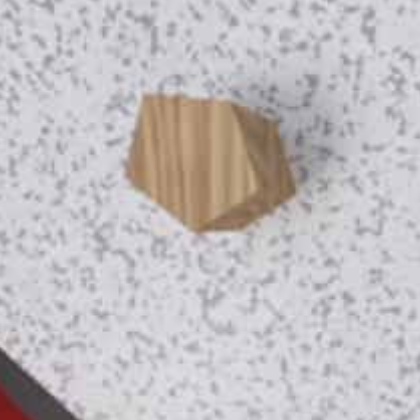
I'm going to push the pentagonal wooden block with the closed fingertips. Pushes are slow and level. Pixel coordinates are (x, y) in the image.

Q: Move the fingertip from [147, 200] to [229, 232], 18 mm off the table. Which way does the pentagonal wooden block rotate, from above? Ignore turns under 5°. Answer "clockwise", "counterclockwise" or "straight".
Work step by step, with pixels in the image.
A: In the image, it goes mostly right.
The center of mass is at [217, 165]. Projected to the push's height, it's at [221, 166].
The push's line passes below the center of mass.
Pushing right, below the center of mass, turns it counterclockwise.
Answer: counterclockwise
